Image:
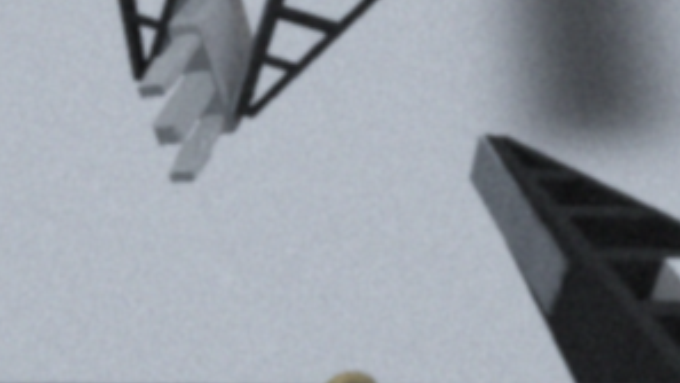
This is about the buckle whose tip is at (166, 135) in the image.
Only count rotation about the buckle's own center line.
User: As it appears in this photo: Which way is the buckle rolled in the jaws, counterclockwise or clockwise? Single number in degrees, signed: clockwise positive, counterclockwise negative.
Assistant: -29
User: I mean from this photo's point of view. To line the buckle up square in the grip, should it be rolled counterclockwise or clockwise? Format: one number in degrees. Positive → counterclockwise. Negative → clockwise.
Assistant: -29
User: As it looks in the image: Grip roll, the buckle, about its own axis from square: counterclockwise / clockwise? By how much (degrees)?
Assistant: counterclockwise, 29°
